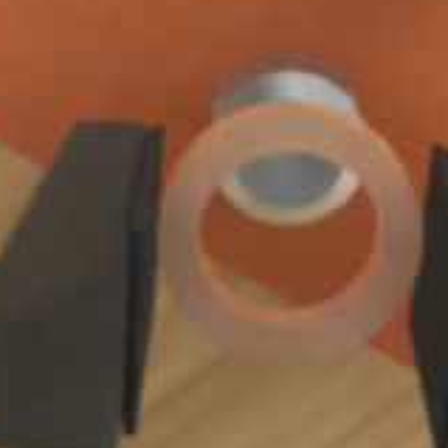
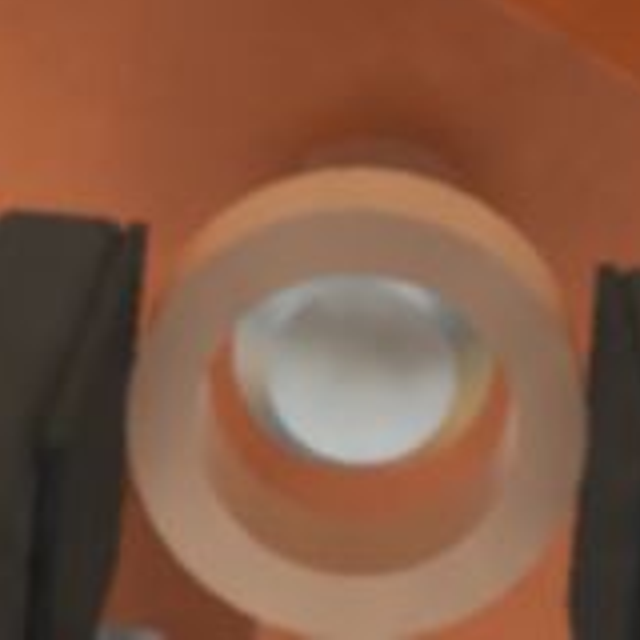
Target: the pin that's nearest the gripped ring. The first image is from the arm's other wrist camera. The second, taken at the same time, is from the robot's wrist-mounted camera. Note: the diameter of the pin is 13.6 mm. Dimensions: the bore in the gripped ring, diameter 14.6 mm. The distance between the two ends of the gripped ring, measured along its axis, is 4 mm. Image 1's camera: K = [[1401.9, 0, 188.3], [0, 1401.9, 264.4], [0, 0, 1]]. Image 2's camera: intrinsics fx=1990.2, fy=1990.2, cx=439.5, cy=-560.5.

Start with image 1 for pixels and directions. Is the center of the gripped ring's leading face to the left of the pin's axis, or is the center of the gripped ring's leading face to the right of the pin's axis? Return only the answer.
Left
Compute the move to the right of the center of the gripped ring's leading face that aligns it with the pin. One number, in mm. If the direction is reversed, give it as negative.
+0.9
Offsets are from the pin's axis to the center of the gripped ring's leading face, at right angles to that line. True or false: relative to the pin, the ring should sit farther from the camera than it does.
False
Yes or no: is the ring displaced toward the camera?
No
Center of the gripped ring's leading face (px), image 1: (287, 226)
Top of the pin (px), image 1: (289, 155)
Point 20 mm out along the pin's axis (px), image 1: (299, 224)
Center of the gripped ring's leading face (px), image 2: (361, 375)
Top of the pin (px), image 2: (361, 374)
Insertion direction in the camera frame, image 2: [0.02, -0.11, 0.99]
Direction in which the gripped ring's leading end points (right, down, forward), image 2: [0.02, -0.11, 0.99]
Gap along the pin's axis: 6.9 mm
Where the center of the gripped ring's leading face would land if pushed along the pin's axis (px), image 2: (369, 297)
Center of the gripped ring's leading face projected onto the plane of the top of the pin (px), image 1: (284, 202)
